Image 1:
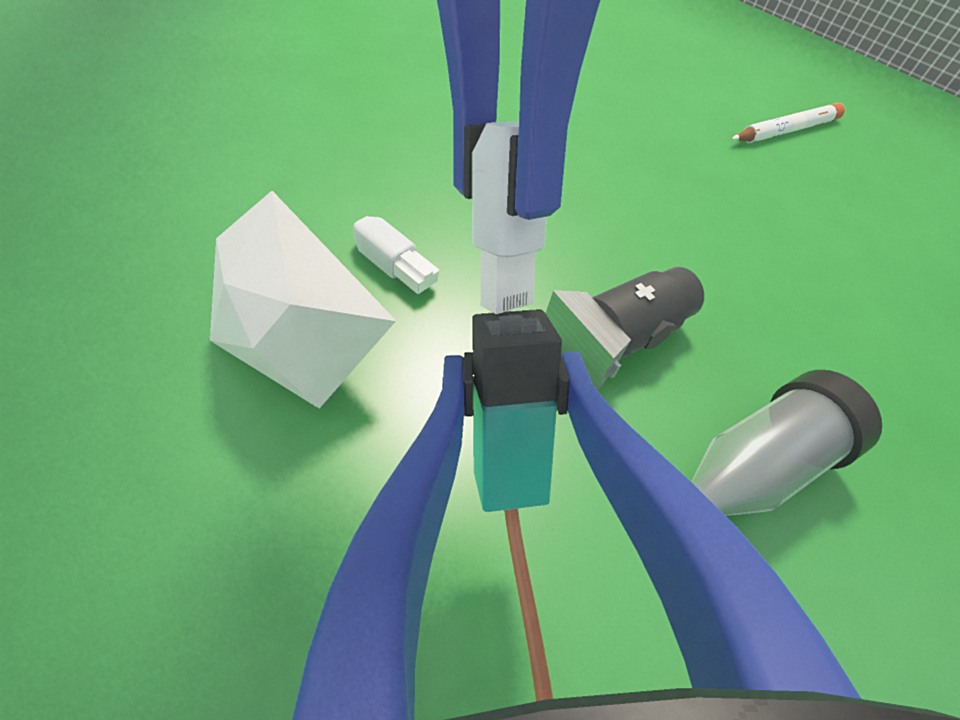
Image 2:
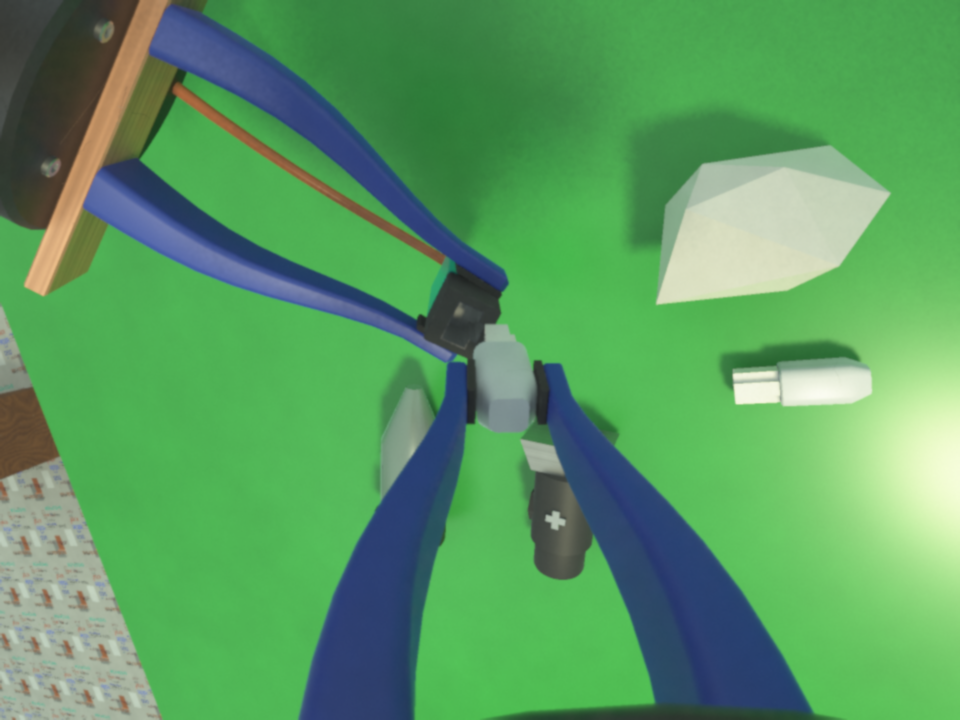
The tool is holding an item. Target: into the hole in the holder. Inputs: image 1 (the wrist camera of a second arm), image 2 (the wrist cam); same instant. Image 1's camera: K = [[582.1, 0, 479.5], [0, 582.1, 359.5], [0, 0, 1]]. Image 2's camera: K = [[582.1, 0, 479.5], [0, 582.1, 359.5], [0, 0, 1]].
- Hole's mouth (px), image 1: (515, 326)
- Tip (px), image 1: (506, 305)
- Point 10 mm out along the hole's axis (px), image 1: (516, 286)
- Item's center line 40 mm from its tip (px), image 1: (511, 135)
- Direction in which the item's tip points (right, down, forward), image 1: [-0.01, 0.88, 0.47]
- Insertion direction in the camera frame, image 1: [0.00, 0.87, 0.49]
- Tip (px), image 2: (495, 342)
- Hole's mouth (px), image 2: (462, 325)
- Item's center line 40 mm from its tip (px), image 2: (508, 411)
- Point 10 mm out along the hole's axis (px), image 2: (462, 338)
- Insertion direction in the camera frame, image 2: [-0.03, -0.41, 0.91]
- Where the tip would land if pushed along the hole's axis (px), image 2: (495, 341)
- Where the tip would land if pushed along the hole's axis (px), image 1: (506, 306)
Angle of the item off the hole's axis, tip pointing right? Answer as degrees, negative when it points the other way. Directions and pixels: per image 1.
0
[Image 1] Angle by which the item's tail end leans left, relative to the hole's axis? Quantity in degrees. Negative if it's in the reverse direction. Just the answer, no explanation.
0
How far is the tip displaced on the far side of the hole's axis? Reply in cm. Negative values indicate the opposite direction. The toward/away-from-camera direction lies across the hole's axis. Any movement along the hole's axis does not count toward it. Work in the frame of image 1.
+1.10
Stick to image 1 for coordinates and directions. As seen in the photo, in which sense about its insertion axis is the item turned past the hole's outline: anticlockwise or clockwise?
anticlockwise
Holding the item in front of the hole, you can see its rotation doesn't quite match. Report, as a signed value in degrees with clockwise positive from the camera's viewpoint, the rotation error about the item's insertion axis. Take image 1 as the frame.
-26 degrees
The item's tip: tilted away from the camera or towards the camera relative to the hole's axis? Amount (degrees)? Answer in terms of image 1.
Towards, 2°
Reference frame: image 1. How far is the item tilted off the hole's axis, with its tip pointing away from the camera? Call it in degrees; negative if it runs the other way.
-2
